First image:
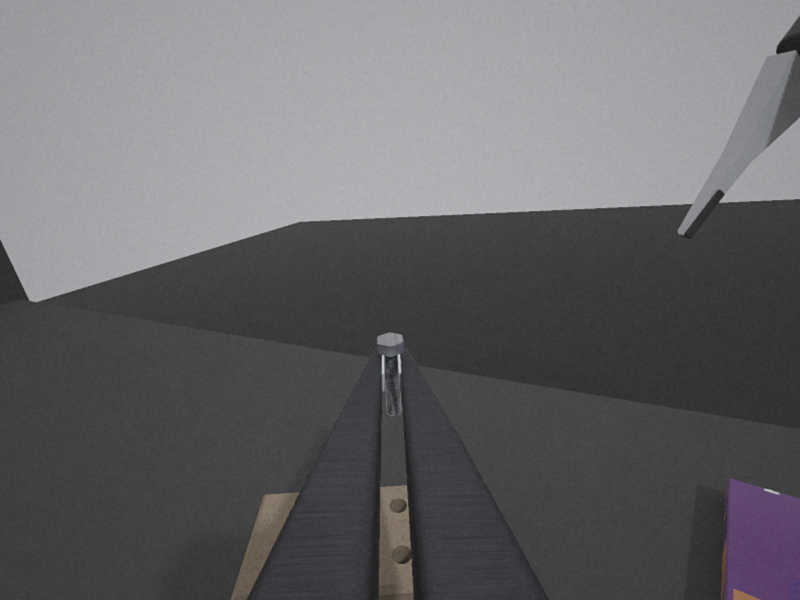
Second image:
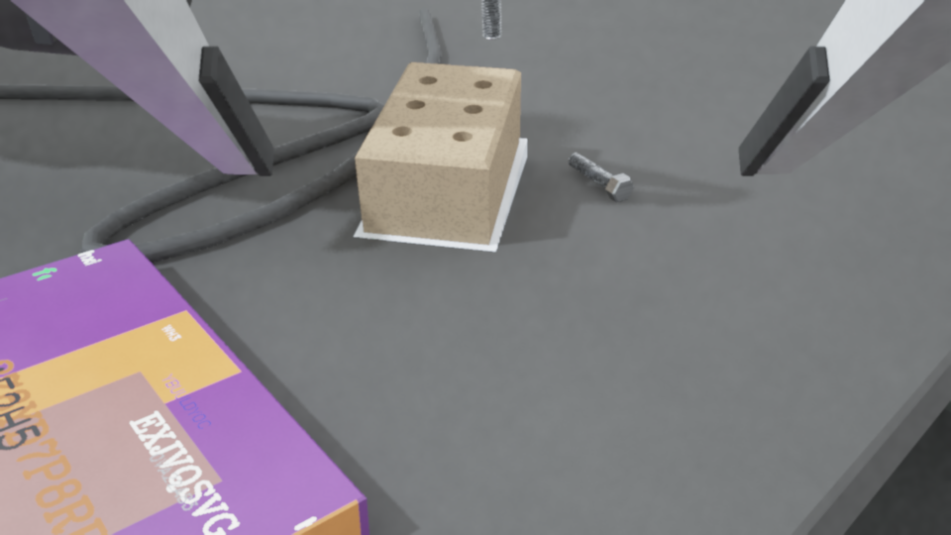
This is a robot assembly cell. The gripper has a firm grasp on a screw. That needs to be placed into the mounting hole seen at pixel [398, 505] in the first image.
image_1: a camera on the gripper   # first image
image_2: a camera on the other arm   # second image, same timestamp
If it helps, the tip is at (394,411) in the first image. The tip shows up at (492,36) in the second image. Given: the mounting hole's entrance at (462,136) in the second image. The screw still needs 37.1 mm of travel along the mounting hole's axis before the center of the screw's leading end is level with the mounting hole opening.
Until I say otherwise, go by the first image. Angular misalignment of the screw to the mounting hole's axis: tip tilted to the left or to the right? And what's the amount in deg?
right, 1.1°
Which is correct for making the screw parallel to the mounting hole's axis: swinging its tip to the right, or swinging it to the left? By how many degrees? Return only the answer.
left, 1.1°
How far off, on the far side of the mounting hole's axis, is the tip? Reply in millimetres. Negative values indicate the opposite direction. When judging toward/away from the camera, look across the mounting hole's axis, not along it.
10
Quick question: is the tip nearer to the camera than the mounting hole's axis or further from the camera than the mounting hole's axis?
further
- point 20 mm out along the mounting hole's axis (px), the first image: (397,465)
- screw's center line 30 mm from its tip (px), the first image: (390,344)
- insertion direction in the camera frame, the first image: [0.02, 0.94, 0.34]
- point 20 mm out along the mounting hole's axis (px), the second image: (461,83)
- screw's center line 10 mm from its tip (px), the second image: (491,5)
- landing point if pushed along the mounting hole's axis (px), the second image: (492,138)
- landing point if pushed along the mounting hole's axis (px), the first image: (396,485)
